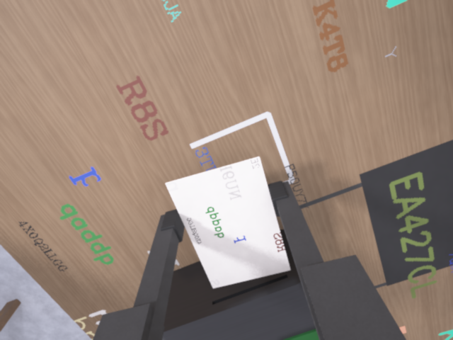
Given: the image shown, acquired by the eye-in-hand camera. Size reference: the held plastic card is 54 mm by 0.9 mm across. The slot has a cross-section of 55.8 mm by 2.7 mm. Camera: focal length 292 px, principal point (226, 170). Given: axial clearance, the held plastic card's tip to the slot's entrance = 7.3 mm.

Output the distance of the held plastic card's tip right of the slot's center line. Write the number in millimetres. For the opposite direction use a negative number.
5

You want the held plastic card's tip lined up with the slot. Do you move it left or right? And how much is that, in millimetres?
Left, 5 mm

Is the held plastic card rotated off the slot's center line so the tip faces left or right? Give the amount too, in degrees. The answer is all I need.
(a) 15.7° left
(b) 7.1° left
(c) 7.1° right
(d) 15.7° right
b

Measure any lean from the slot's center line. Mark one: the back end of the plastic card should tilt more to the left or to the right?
left

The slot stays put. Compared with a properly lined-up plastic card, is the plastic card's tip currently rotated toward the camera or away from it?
The tip is rotated 3.4° away from the camera.

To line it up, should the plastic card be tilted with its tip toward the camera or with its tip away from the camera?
Tilt it 3.4° with its tip toward the camera.
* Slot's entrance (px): (249, 289)
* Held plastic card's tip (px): (251, 279)
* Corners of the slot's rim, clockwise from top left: (212, 301), (286, 274), (287, 277), (212, 304)
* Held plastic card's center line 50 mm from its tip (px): (230, 221)
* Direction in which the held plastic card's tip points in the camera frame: [0.29, 0.85, 0.43]
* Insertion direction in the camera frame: [0.42, 0.82, 0.40]
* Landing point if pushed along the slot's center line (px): (255, 286)
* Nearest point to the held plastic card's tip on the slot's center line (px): (244, 282)
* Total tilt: 7.9°
